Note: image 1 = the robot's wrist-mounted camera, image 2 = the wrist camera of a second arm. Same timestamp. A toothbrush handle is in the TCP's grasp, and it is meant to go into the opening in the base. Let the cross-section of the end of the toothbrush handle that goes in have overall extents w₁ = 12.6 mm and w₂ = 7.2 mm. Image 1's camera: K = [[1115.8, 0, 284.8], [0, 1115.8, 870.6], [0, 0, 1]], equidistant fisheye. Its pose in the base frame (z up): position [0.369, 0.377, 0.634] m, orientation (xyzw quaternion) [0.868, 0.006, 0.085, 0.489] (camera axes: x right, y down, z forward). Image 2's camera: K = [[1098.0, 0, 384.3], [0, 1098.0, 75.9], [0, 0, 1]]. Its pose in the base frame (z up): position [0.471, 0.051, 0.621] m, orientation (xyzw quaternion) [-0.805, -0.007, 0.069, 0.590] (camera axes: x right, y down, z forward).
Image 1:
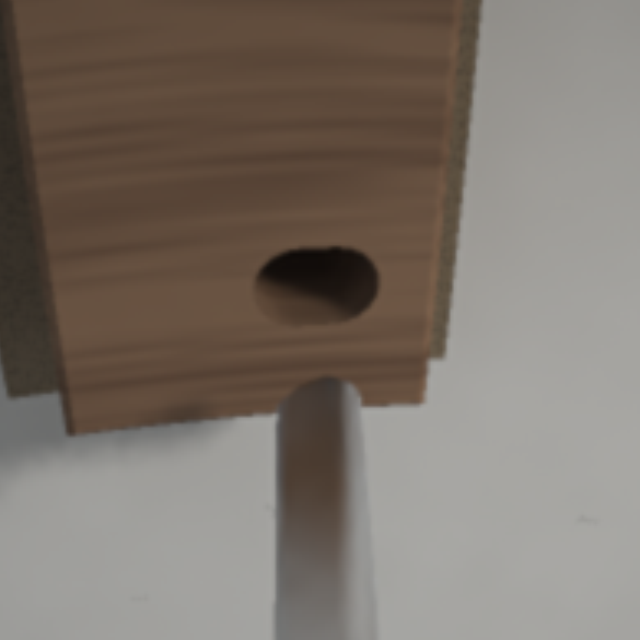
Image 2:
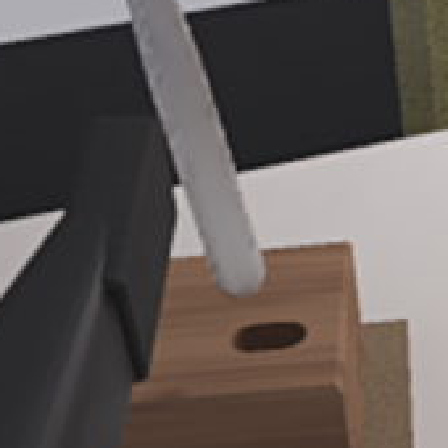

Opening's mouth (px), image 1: (316, 286)
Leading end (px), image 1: (317, 391)
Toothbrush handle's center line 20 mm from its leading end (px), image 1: (320, 473)
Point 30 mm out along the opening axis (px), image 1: (352, 392)
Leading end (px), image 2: (245, 292)
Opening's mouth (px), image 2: (268, 336)
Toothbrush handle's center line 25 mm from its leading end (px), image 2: (215, 199)
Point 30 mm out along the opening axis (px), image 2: (252, 228)
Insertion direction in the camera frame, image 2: [0.10, 0.95, 0.30]
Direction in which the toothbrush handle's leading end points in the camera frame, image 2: [0.24, 0.93, 0.29]
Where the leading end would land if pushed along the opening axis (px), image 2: (255, 355)
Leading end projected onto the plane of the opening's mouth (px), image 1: (299, 332)
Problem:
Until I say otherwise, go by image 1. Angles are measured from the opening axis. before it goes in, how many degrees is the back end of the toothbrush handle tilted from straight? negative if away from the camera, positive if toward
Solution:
+2°
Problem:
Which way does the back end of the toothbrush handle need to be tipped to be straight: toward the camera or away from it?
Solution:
The back end needs to be tipped away from the camera.
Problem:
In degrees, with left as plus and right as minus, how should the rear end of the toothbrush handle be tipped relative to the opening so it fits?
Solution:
-8°
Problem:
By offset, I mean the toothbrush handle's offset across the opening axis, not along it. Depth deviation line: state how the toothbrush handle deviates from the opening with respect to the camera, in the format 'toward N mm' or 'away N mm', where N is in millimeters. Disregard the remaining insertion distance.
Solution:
away 7 mm
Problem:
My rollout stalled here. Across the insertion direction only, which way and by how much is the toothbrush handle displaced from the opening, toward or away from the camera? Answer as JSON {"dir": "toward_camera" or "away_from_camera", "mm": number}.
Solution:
{"dir": "away_from_camera", "mm": 7}
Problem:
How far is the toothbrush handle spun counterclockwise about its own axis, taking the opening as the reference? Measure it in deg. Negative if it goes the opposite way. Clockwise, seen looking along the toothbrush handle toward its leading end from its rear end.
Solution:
26
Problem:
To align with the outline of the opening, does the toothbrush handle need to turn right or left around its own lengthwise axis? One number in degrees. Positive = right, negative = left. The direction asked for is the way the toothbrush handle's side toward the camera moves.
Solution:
26
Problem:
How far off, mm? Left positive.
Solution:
5 mm
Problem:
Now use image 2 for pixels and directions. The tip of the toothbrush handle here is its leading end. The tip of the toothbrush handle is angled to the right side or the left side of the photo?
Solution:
It is angled to the right side.
